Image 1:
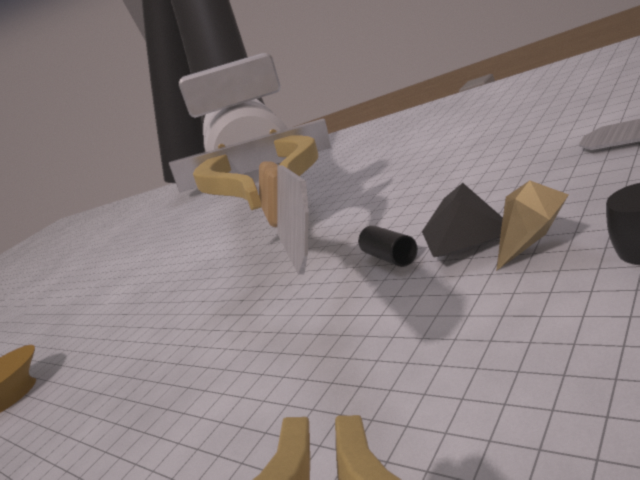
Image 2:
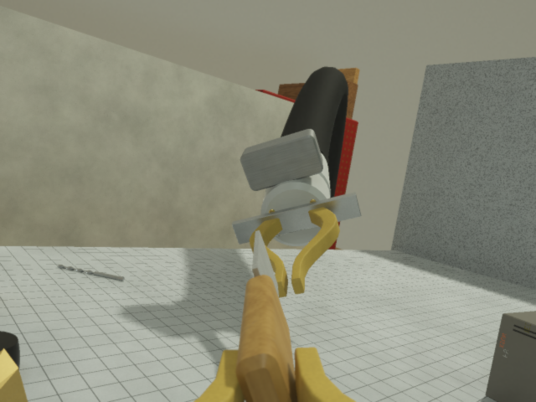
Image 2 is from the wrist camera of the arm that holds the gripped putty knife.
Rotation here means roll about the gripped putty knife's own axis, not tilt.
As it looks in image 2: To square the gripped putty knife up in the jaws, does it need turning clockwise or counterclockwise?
Clockwise

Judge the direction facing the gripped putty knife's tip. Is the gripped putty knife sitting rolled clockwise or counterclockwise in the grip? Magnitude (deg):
17 degrees clockwise

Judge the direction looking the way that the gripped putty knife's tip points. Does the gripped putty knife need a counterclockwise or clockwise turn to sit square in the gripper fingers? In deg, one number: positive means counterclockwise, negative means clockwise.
-17

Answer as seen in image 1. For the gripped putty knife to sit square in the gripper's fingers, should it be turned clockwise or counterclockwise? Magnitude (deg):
17 degrees counterclockwise
